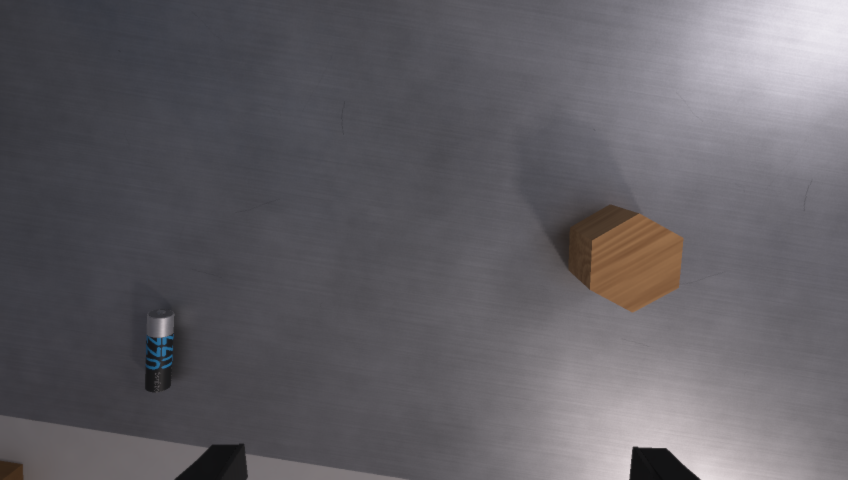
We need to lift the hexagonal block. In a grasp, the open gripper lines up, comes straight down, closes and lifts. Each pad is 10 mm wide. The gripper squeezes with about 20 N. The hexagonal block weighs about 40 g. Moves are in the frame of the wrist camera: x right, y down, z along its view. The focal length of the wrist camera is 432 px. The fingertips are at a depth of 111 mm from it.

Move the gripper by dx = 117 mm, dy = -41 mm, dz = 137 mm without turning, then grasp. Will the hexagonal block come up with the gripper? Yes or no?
Yes
